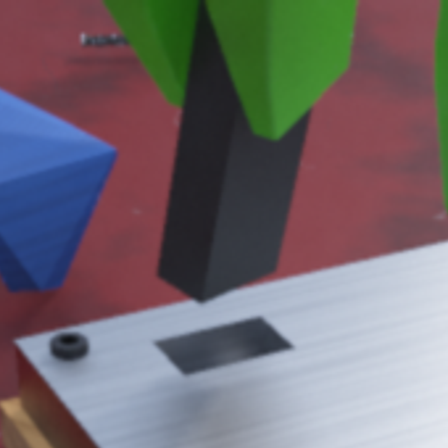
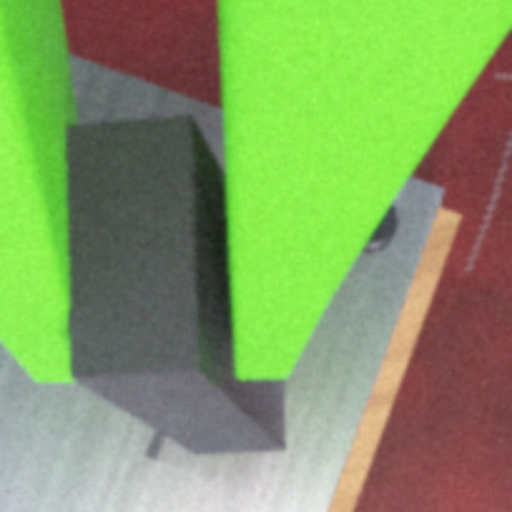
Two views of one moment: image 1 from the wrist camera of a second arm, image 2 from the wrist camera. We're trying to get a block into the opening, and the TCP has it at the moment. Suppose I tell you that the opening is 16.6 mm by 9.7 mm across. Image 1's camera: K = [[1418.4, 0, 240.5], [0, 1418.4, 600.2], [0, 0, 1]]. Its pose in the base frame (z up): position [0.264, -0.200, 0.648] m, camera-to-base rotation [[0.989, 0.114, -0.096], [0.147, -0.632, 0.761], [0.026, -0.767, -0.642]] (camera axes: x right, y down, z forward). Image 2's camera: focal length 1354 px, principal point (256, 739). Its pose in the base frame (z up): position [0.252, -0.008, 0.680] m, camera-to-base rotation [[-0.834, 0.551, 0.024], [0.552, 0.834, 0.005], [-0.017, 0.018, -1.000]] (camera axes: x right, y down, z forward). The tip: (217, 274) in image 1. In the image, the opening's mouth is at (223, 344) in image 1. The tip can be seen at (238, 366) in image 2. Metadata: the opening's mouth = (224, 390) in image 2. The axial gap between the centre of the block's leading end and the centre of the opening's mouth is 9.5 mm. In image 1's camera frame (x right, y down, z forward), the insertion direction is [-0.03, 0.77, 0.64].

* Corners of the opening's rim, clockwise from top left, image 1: (151, 341), (261, 315), (296, 348), (184, 376)
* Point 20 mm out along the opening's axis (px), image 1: (226, 202)
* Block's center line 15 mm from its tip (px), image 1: (237, 167)
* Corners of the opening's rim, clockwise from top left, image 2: (205, 289), (303, 324), (242, 491), (144, 456)
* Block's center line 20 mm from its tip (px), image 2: (190, 313)
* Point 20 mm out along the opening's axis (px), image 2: (213, 329)
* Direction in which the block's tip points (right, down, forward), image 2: [0.16, -0.08, 0.98]
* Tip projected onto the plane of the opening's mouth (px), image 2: (241, 392)
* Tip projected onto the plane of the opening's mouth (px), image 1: (215, 339)

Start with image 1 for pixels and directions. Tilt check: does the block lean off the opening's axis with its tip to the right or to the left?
Left

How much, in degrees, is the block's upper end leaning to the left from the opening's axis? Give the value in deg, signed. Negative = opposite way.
-9

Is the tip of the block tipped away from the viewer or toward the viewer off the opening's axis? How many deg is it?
3° away

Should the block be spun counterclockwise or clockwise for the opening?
Clockwise

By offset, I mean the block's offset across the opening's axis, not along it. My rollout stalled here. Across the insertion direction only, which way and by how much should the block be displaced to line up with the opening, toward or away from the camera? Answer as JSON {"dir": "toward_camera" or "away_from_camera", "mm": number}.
{"dir": "toward_camera", "mm": 1}

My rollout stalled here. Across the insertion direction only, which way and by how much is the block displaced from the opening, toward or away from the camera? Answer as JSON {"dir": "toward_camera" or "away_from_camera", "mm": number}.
{"dir": "away_from_camera", "mm": 1}
